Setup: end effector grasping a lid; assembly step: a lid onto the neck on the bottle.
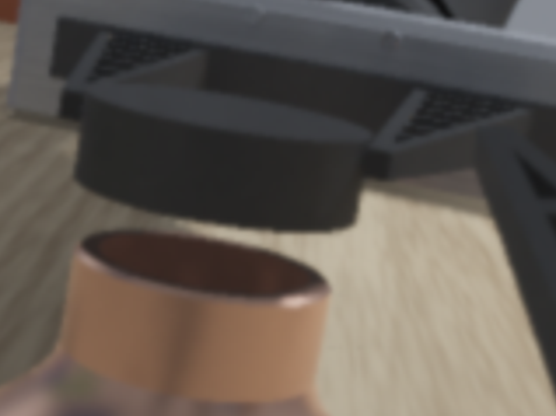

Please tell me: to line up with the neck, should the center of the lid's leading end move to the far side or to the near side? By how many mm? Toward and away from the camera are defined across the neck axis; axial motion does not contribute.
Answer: Can't tell exactly from this view: probably between 2.0 mm to the near side and 10.0 mm to the far side. A closer look or another angle would help.
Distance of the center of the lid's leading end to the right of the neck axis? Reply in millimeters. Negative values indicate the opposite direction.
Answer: 0.0
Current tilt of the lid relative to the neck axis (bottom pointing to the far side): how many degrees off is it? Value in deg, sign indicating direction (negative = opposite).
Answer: 0
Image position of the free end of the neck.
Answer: [204, 261]
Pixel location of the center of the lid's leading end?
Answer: [215, 197]
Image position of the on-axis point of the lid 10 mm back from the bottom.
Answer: [224, 142]
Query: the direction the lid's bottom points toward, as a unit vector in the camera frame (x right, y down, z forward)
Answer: [-0.16, 0.98, 0.13]
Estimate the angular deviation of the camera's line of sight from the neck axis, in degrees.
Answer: 77°
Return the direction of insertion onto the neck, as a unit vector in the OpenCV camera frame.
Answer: [-0.16, 0.98, 0.13]
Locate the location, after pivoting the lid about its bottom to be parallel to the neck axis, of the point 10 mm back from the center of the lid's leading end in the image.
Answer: [224, 142]
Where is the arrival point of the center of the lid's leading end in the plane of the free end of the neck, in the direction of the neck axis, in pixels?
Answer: [204, 261]
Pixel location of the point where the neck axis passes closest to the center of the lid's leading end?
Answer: [215, 197]
